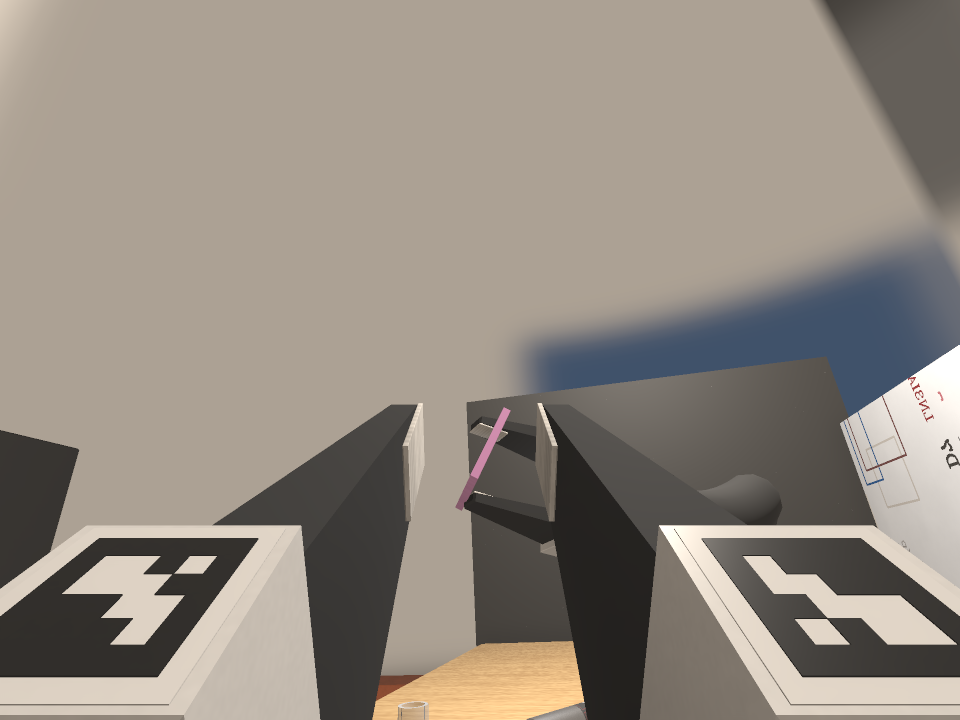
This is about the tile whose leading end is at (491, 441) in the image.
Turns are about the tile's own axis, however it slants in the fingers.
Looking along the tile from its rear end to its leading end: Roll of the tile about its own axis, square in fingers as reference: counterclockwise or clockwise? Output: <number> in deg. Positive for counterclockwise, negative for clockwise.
+20
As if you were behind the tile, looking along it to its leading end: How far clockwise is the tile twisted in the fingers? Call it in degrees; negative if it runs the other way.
-20
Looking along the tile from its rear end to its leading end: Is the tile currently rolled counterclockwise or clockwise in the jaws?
counterclockwise
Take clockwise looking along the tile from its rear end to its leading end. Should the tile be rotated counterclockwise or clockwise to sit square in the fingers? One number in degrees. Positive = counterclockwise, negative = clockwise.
-20
